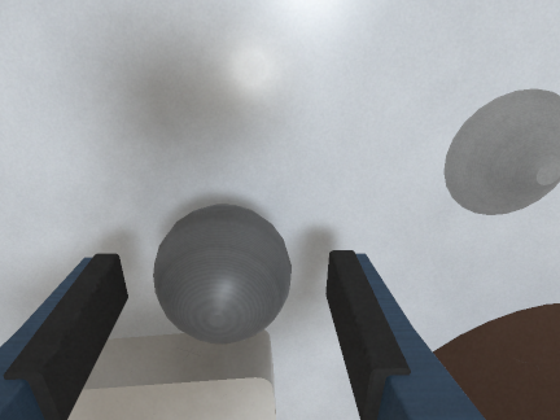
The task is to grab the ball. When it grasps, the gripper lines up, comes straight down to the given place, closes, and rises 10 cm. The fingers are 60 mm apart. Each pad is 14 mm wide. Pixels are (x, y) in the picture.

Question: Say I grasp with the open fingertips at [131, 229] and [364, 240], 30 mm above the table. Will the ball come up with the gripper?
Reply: No.
